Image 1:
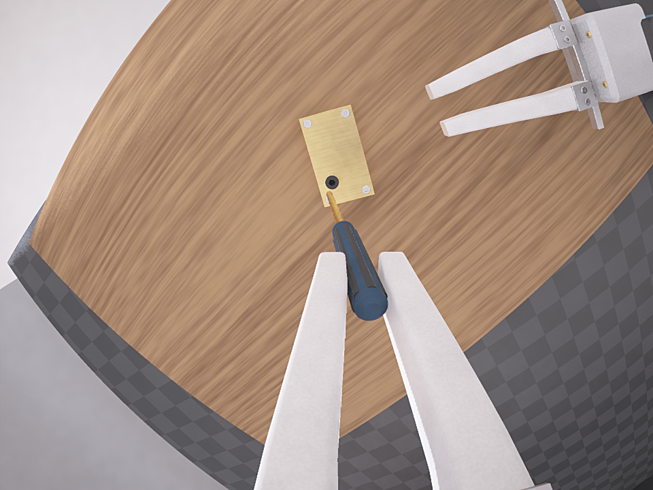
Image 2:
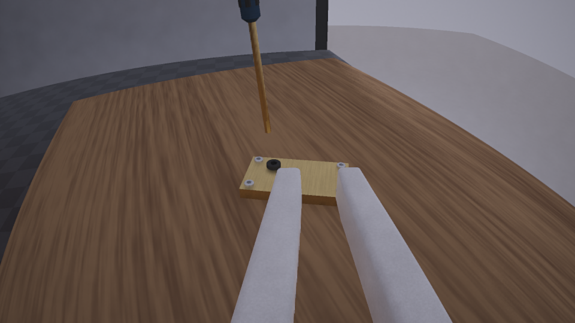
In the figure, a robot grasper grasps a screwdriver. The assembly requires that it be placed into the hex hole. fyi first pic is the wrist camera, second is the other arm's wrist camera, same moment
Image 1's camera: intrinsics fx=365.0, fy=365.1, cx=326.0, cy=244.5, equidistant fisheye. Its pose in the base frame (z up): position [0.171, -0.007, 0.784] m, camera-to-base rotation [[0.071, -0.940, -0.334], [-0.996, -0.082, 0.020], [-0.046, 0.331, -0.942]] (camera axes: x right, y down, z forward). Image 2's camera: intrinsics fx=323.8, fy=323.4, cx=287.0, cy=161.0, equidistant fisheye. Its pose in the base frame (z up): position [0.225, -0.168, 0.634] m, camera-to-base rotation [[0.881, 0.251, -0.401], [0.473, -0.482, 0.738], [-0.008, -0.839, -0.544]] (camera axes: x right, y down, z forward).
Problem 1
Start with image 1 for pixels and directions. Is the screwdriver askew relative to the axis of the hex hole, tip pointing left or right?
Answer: left

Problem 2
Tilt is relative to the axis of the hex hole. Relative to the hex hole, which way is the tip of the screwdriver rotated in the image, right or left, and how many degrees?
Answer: Left, 7.3 degrees

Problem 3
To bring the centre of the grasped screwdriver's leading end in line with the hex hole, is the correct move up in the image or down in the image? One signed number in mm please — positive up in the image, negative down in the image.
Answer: 4

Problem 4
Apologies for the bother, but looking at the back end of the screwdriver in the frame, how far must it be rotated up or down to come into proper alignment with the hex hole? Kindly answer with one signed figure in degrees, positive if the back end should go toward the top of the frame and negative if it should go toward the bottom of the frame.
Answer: +2.2°

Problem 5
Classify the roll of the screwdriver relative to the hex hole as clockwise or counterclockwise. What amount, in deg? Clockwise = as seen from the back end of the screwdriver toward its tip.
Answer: Can't tell exactly from this view: somewhere between 13.0 degrees clockwise and 27.0 degrees counterclockwise. A closer look or another angle would help.
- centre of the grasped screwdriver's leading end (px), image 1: [329, 193]
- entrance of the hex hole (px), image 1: [332, 182]
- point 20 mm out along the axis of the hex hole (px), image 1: [331, 187]
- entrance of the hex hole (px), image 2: [273, 162]
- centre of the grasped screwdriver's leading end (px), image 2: [268, 131]
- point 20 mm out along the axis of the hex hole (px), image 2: [272, 138]
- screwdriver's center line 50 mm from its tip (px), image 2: [258, 64]
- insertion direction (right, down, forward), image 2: [0.01, 0.84, 0.54]
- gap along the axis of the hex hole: 24 mm
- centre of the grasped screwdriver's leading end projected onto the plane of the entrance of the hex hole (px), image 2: [269, 160]
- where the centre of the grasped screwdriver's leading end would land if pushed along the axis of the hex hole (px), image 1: [330, 187]

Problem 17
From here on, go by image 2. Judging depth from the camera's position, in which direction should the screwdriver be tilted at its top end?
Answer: Away from the camera's position

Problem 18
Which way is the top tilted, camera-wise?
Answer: Toward the camera.
